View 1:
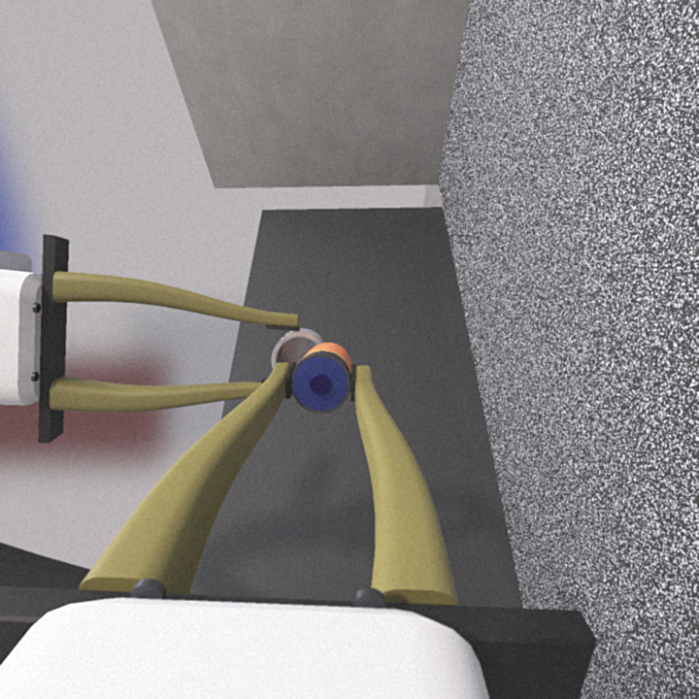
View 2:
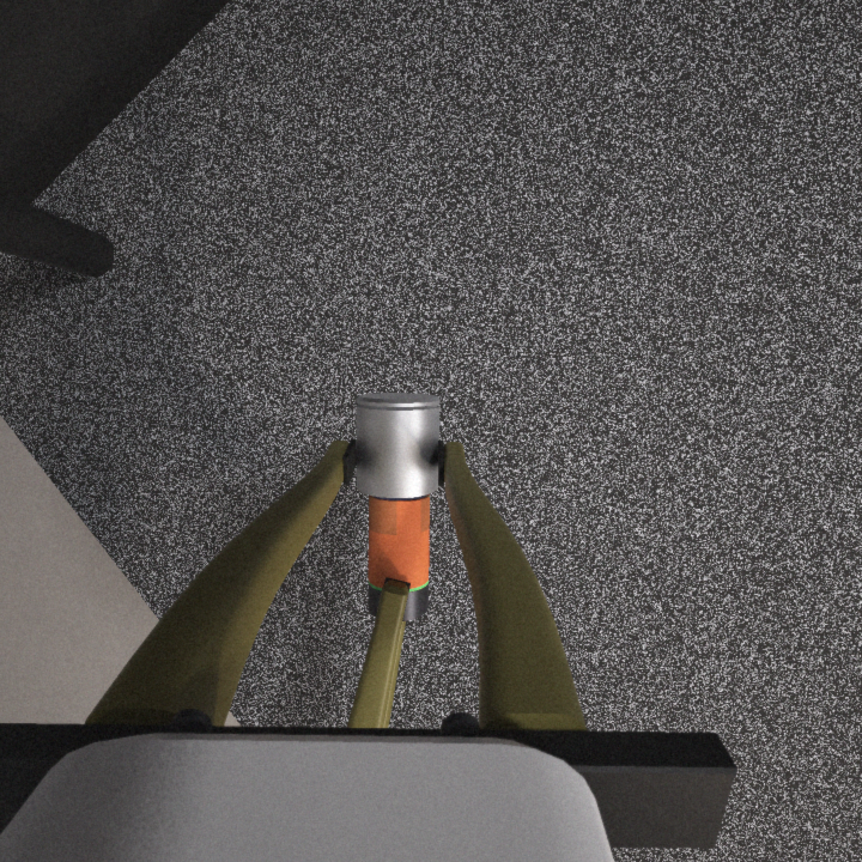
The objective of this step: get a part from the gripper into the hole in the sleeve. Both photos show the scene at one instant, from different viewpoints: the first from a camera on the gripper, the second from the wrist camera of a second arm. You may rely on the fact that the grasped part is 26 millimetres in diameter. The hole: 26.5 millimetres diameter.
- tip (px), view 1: [327, 365]
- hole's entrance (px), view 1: [299, 360]
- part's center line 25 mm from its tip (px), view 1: [324, 373]
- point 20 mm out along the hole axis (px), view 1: [297, 366]
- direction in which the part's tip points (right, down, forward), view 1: [0.01, -0.10, 0.99]
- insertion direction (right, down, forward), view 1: [-0.07, -0.11, 0.99]
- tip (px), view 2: [399, 494]
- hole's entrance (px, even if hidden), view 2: [397, 486]
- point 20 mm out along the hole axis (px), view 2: [397, 535]
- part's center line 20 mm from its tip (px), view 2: [399, 540]
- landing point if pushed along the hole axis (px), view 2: [399, 476]
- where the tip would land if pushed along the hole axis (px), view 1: [327, 363]
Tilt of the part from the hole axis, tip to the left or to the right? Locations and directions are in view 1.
right
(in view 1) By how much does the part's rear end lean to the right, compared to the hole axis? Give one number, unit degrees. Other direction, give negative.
-4.5
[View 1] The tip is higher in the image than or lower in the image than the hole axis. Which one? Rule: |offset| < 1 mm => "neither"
lower
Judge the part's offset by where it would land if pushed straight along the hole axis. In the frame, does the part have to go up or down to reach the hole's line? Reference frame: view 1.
It has to go up in the frame.
